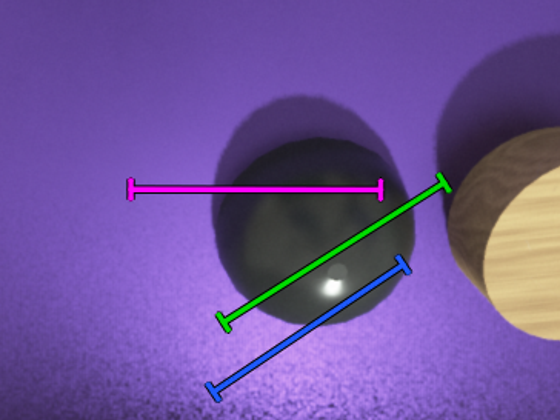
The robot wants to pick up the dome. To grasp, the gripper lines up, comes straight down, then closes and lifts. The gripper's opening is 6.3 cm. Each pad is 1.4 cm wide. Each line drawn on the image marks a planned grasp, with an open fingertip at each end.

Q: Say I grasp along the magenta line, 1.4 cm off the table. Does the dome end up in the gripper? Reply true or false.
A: false
